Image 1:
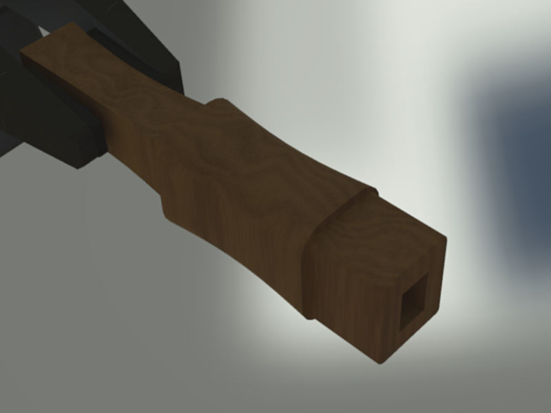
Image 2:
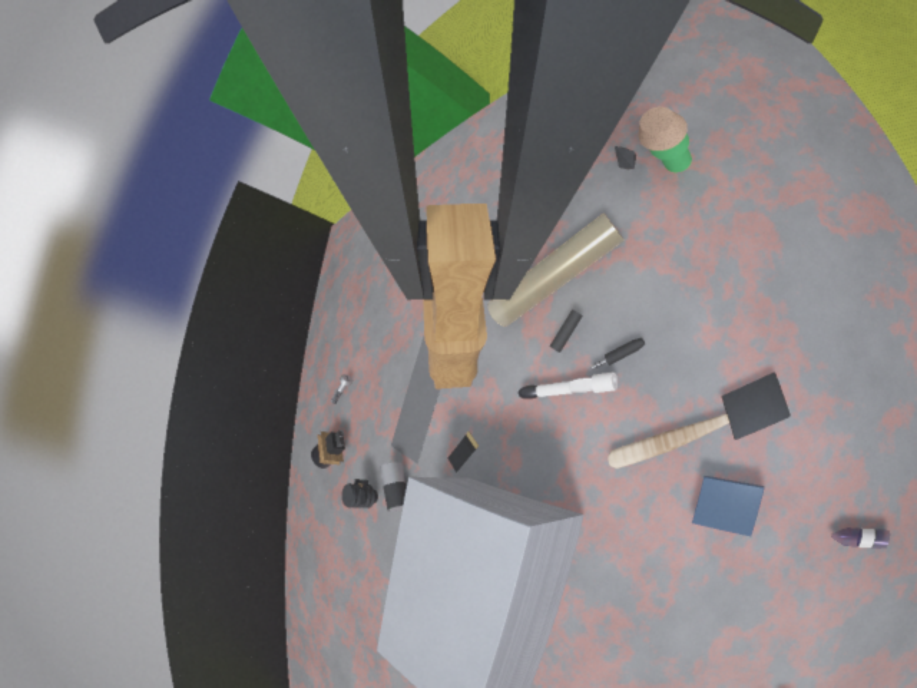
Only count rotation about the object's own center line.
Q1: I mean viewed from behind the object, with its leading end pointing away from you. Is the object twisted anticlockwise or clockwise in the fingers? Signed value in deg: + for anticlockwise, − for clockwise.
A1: 4

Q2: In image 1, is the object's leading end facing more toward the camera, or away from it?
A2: Toward
